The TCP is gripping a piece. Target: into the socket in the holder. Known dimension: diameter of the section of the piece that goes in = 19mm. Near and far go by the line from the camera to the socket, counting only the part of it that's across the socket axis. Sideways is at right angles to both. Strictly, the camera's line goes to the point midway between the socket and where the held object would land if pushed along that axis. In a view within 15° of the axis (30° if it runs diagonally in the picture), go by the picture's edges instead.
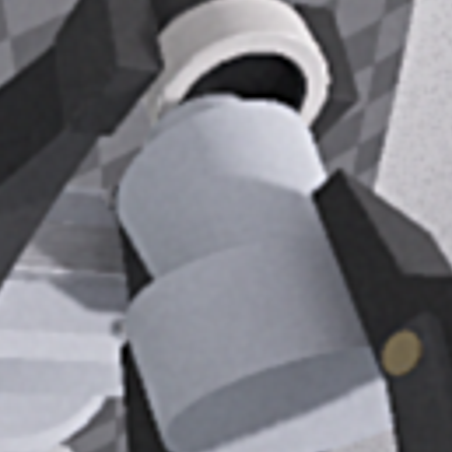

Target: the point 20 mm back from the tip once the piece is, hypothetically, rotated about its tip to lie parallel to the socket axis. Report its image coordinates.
[238, 240]
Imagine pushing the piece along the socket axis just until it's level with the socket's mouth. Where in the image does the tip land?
[196, 135]
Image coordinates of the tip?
[197, 139]
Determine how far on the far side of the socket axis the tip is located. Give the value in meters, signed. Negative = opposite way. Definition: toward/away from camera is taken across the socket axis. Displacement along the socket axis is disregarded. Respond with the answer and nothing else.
0.002
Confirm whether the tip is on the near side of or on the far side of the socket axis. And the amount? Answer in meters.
Far side, 0.002 m
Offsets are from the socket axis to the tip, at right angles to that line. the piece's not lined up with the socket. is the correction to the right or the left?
to the right
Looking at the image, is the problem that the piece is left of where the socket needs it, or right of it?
It's left of it.
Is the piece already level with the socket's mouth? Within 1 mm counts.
Yes
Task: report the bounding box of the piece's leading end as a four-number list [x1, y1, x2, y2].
[141, 95, 252, 180]
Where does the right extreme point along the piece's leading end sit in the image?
[251, 113]
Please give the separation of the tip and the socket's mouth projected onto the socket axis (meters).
0.001 m
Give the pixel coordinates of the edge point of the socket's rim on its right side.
[301, 78]
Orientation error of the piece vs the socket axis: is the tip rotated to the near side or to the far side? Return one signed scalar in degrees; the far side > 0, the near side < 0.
-3
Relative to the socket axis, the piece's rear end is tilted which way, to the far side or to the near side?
Far side
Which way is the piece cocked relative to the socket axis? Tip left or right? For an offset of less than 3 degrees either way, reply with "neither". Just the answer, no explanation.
neither
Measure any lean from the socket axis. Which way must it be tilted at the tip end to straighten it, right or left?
right
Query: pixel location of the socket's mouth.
[242, 105]
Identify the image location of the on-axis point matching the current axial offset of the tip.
[244, 109]
